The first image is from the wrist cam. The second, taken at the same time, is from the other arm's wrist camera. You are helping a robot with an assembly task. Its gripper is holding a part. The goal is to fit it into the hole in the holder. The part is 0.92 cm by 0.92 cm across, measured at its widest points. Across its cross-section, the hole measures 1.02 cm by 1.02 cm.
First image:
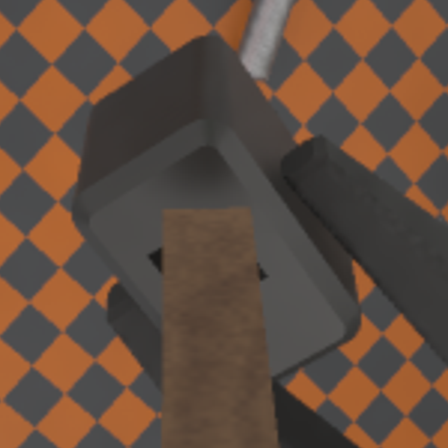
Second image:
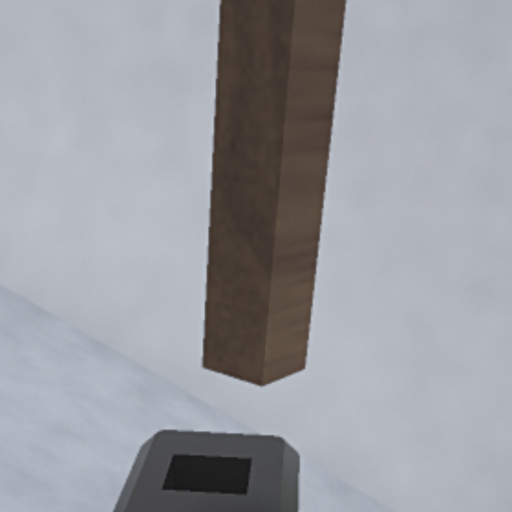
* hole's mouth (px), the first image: [207, 266]
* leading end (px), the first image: [207, 248]
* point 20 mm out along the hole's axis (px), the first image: [207, 358]
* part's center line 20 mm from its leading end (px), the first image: [212, 344]
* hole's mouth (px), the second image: [208, 473]
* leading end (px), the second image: [253, 368]
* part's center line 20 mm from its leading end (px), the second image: [267, 198]
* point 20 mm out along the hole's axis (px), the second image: [211, 313]
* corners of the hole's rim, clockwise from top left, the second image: [173, 453], [252, 458], [246, 494], [161, 489]
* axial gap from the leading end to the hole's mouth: 11 mm
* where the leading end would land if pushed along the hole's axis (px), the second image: [250, 452]
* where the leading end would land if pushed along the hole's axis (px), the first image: [207, 200]
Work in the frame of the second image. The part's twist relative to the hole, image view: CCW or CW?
CW
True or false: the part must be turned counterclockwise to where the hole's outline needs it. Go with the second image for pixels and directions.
True
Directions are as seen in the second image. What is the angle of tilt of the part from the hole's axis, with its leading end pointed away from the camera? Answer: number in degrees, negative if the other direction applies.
0
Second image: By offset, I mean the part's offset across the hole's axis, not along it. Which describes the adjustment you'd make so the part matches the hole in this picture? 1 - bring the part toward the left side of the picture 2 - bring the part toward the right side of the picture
1
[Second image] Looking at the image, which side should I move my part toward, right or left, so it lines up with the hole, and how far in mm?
Left, 5 mm
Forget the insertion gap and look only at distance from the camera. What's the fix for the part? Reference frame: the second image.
Move it toward the camera.
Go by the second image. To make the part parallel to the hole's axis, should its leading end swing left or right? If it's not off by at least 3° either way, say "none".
none
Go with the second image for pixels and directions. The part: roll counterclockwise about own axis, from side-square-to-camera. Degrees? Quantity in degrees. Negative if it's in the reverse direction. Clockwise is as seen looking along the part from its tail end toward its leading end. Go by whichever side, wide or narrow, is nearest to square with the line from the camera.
-35
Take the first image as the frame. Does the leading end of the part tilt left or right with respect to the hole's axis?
left
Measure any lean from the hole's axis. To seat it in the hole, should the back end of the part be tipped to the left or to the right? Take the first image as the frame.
left
